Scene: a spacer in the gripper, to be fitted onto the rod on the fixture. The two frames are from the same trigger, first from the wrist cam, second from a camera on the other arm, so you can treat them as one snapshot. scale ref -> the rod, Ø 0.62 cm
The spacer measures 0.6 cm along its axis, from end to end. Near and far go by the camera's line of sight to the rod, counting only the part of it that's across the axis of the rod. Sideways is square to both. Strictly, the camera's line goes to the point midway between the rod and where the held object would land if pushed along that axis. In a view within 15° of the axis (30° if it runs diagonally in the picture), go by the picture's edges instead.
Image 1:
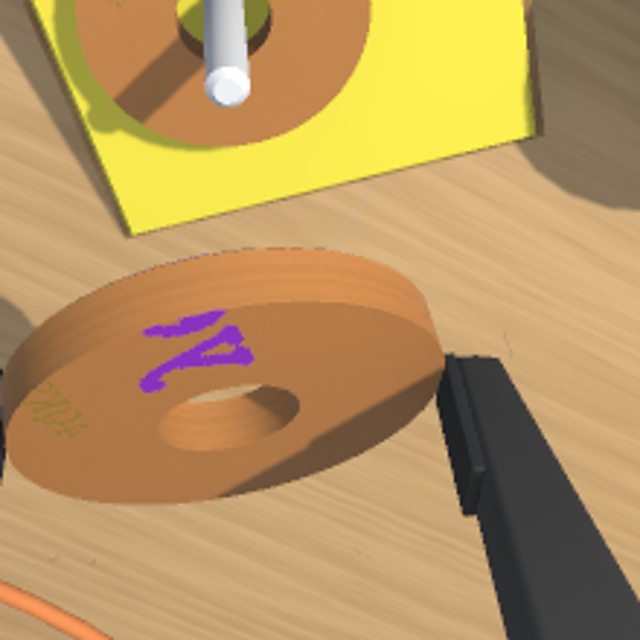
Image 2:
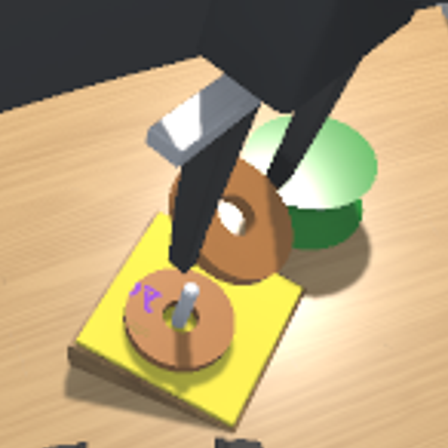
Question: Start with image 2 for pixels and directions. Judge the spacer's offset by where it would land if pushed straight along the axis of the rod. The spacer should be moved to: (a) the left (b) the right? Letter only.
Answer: a
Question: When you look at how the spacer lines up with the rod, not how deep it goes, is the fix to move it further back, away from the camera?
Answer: Yes
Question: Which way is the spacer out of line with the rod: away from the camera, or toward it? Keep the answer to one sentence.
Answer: It is out of line toward the camera.
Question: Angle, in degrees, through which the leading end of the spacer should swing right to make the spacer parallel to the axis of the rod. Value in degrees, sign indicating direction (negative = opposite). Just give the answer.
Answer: 21.3
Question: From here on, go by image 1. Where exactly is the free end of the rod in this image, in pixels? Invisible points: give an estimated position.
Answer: (227,91)
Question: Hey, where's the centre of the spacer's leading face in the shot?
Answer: (218,369)
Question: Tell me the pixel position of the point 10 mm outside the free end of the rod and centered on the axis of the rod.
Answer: (229,129)
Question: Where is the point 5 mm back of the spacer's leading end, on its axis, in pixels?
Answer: (227,412)
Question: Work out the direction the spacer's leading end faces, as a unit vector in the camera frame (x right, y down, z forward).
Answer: [-0.19, -0.87, 0.46]
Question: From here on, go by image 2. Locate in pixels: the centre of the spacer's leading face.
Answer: (227,221)
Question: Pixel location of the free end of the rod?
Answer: (192,288)
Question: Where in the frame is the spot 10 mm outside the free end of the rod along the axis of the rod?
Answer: (197,275)
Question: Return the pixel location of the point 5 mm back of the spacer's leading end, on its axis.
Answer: (236,215)
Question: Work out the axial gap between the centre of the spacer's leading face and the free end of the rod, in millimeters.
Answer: 51.3
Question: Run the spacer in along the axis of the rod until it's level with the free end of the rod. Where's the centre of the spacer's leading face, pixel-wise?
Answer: (195,298)
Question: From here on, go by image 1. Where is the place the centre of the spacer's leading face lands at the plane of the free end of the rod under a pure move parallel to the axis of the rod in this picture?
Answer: (211,116)
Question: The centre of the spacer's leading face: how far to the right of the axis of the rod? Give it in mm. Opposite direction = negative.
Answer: -2.4
